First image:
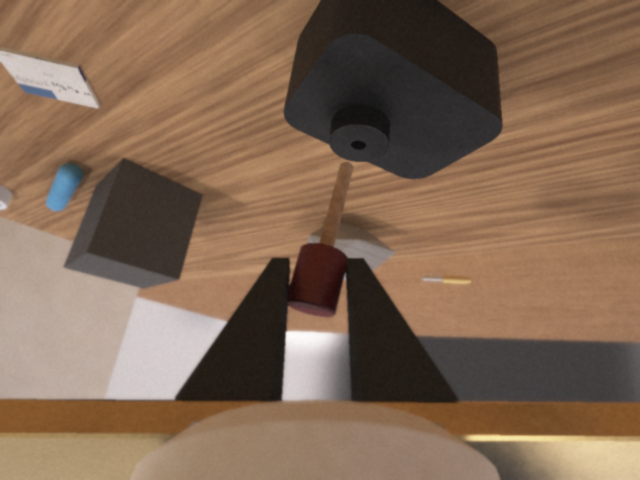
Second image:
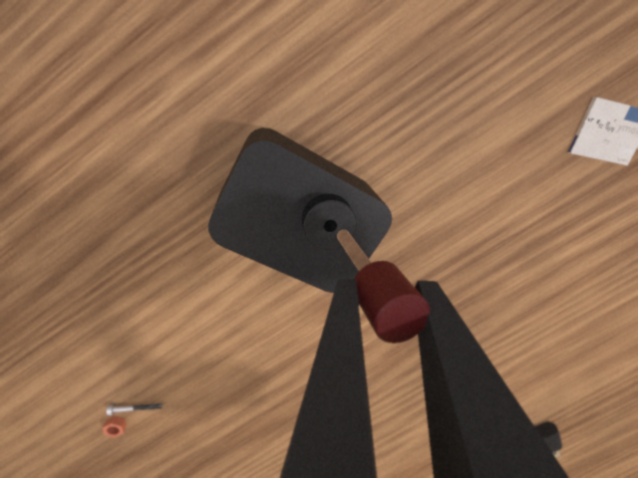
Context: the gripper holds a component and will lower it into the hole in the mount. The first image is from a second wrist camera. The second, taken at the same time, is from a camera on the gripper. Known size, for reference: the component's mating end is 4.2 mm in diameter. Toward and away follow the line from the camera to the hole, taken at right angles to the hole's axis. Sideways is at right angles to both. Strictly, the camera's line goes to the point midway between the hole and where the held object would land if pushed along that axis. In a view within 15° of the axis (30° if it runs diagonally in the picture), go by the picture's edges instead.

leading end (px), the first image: (347, 164)
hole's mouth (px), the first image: (358, 145)
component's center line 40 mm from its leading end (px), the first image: (314, 289)
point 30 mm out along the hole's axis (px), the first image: (349, 234)
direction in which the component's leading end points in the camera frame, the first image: [0.24, -0.89, 0.38]
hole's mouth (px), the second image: (330, 226)
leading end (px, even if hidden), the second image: (342, 234)
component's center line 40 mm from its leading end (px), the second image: (393, 306)
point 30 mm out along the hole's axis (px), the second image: (347, 268)
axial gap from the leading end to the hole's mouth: 7 mm
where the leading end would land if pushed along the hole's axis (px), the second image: (338, 225)
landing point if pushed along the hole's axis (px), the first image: (349, 144)
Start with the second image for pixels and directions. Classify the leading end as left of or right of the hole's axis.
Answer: right
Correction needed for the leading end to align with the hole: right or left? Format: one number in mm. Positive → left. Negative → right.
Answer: 3
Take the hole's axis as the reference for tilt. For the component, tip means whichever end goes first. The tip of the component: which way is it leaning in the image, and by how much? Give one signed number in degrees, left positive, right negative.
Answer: 5.6°
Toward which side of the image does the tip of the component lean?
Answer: Left
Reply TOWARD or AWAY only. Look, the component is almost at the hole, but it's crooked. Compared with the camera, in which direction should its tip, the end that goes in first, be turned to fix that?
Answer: AWAY
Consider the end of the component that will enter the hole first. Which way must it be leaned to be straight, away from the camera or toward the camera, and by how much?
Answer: Away from the camera, 3.8°
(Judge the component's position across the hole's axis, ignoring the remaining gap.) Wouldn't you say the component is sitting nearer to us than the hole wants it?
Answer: No
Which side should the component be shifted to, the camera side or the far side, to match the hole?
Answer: The camera side, 1 mm.
